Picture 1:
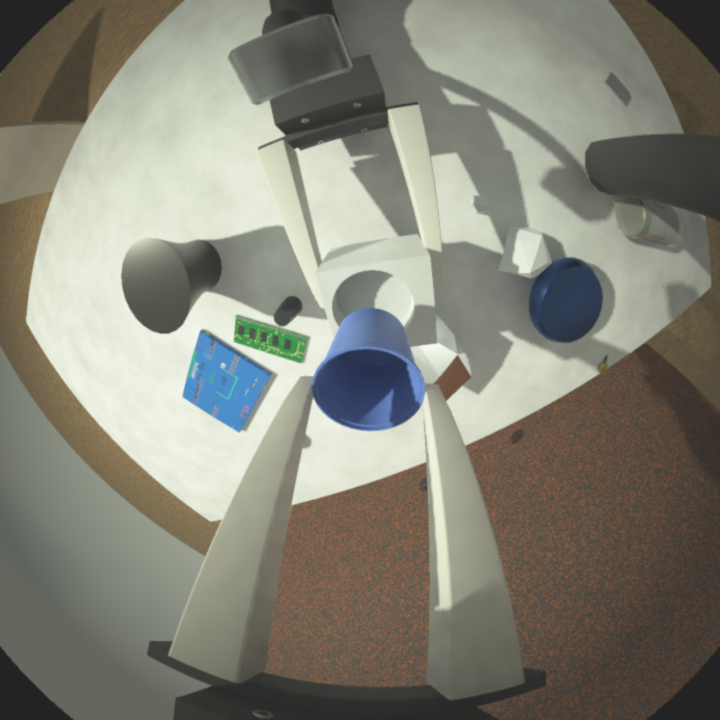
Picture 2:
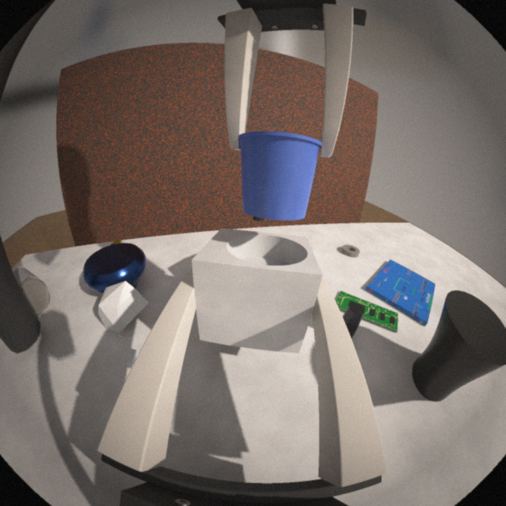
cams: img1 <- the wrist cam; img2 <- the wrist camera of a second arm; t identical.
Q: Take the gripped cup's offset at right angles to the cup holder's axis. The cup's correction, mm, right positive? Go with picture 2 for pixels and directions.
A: -1.7 mm
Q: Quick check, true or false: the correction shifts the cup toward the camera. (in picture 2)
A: True
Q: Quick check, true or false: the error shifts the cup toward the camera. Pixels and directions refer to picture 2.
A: False
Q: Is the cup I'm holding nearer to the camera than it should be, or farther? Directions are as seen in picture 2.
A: It's farther than it should be.
